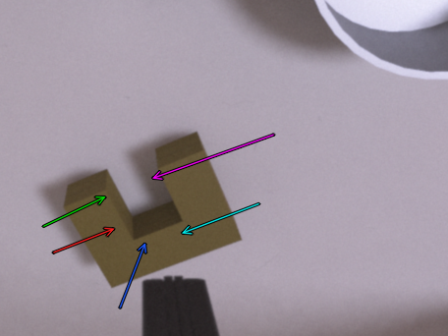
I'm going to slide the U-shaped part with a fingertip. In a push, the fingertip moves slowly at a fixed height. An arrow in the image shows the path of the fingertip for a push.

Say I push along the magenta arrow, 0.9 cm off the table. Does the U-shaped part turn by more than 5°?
Yes

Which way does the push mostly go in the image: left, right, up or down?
left

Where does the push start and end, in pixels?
From (273, 134) to (153, 177)
